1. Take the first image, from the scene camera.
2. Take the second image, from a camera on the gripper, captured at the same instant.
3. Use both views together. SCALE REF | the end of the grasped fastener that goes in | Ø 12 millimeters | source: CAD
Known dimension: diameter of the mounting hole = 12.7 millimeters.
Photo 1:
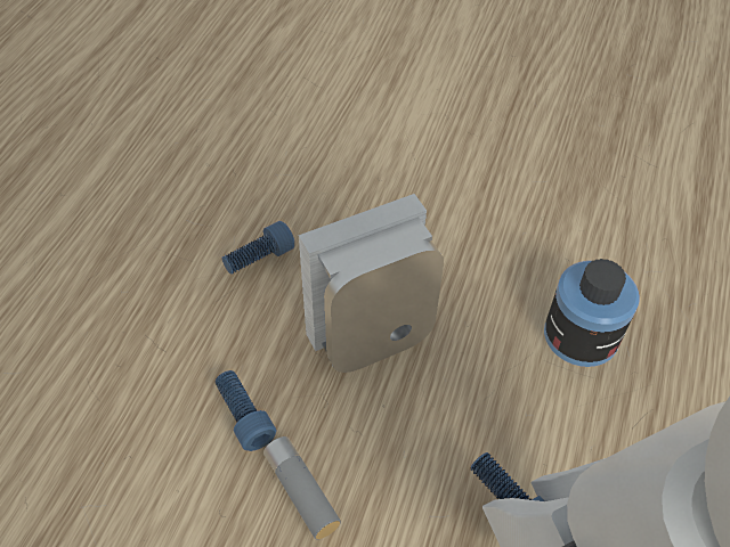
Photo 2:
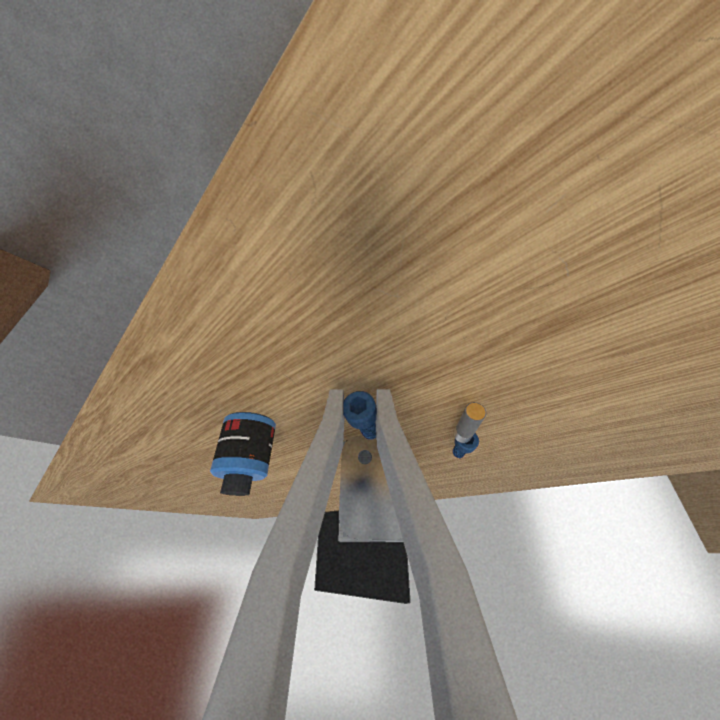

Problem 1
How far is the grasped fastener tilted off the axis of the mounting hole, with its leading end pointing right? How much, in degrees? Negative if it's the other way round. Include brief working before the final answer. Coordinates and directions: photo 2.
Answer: Leading end at (370, 431)
30 mm back along its center line: (361, 413)
If it were straight, that would be at (372, 413)
The difference has a component of 10.5 px left
At about 1.77 px/mm, that's 10.5 / 1.77 = 5.9 mm
Its rear end leans asin(5.9 / 30) = 11° that way, so its leading end points right
=> 11
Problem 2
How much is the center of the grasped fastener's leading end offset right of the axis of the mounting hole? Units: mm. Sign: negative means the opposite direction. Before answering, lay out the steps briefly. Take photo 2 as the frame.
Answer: Leading end at (370, 431), mounting hole at (365, 457)
Gap along the axis ≈ 81.5 mm
Pushed straight in, it lands at (367, 462)
Its miss has a component of 2.9 px right
Scale that way ≈ 1.13 px/mm
Offset = 2.9 / 1.13 = 2.6 mm
=> 2.6
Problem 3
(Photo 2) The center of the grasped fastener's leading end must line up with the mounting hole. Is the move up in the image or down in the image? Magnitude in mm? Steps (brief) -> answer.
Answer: Leading end at (370, 431), mounting hole at (365, 457)
Gap along the axis ≈ 81.5 mm
Pushed straight in, it lands at (367, 462)
Its miss has a component of 5.2 px down in the image
Scale that way ≈ 1.16 px/mm
Offset = 5.2 / 1.16 = 4.5 mm
=> 4.5 mm up
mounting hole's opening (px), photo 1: (400, 332)
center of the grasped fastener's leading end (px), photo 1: (479, 460)
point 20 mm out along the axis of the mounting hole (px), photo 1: (419, 362)
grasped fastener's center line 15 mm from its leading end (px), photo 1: (501, 485)
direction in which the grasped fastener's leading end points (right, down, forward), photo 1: [-0.62, -0.63, 0.48]
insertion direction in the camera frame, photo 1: [-0.45, -0.71, 0.55]
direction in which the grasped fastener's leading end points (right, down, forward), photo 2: [0.20, 0.53, 0.82]
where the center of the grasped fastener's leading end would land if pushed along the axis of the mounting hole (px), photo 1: (396, 329)
